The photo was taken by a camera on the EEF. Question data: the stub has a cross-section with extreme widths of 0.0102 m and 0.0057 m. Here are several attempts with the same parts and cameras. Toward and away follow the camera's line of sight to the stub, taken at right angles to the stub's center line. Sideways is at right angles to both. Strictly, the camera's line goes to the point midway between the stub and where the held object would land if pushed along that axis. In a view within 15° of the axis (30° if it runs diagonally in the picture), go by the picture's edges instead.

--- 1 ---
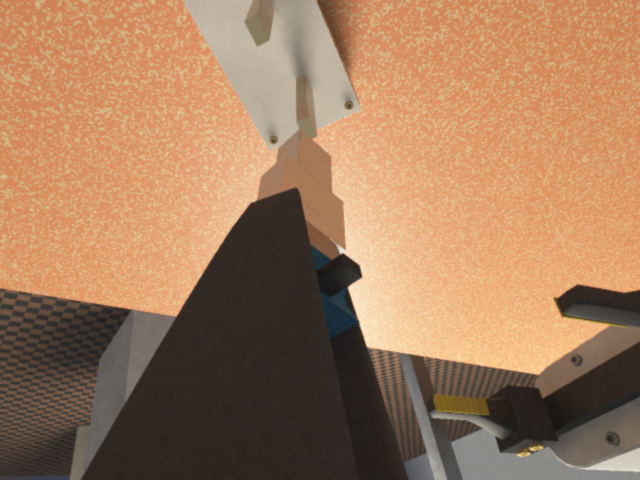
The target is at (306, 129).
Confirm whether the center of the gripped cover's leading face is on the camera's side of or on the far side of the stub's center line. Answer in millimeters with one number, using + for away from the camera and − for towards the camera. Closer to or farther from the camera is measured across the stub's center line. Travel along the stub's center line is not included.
-2.8
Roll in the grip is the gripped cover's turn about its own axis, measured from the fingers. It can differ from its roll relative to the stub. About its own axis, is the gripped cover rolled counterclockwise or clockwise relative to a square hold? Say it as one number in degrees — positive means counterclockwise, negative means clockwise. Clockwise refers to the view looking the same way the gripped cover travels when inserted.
+22.1

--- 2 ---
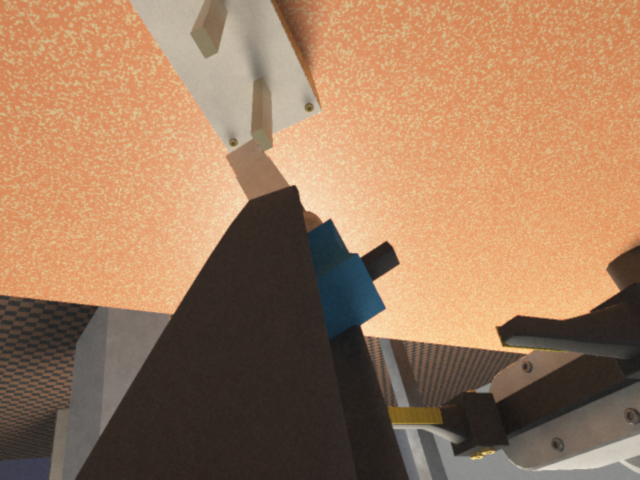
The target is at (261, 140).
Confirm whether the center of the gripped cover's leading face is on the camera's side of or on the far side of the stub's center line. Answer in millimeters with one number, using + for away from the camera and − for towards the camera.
-3.6
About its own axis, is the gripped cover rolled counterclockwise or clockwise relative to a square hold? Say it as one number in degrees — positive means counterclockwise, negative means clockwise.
+1.4

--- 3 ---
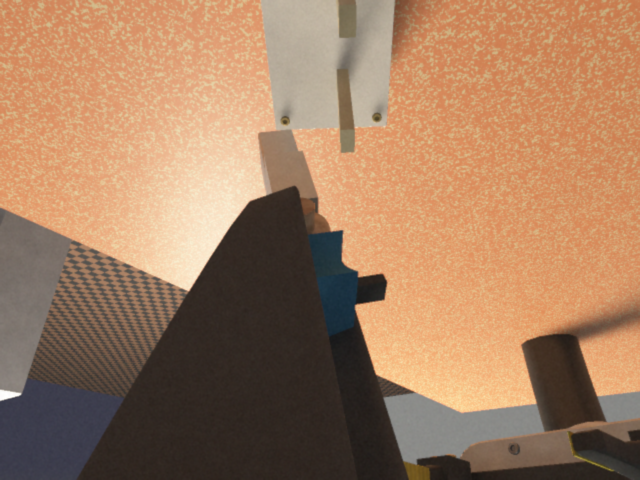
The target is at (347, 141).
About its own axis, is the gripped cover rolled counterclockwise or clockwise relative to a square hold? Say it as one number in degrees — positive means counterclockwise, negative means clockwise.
-22.3

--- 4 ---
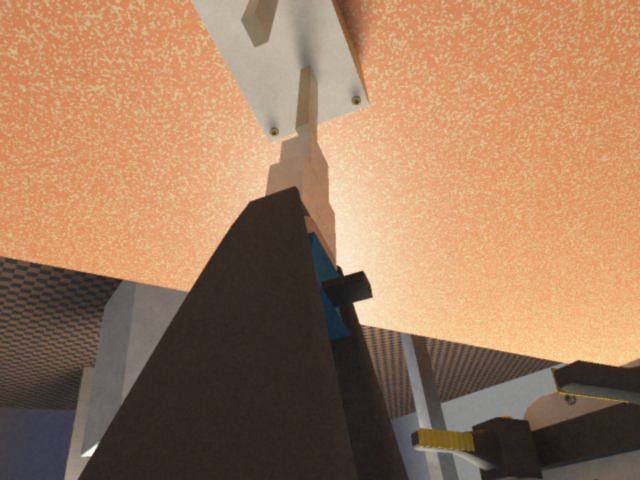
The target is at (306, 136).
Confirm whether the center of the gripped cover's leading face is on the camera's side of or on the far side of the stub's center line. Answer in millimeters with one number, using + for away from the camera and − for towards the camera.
0.0
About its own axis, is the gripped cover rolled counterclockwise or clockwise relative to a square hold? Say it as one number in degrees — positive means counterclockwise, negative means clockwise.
0.0

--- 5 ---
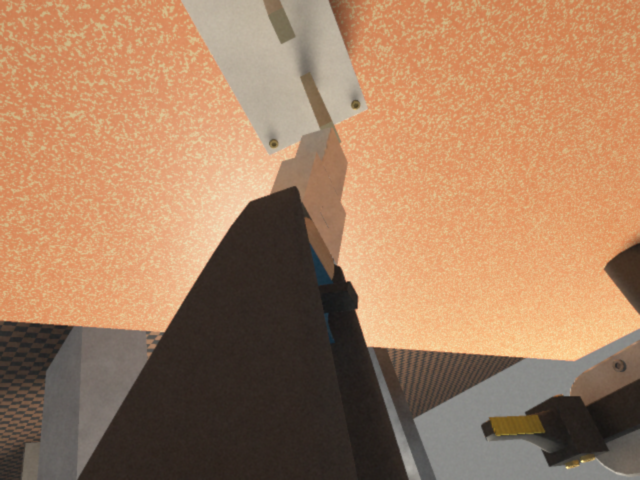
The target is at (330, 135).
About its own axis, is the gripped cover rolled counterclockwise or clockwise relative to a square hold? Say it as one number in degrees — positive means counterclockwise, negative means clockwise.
+0.1

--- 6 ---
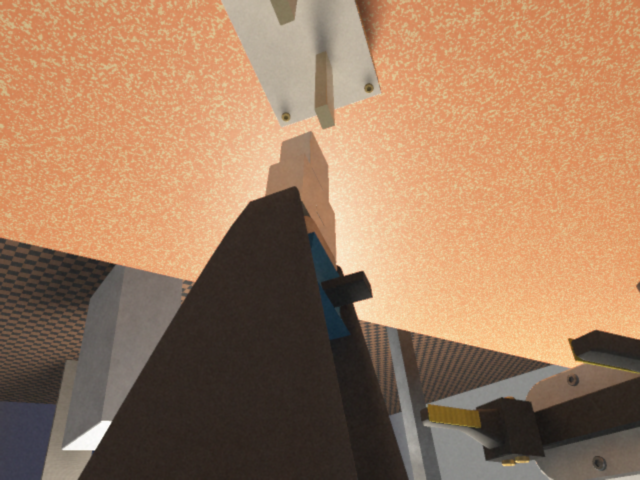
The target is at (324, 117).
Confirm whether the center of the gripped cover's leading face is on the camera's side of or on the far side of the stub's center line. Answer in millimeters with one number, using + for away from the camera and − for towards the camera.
+4.4
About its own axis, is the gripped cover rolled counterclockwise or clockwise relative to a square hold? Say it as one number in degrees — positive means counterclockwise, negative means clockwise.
0.0
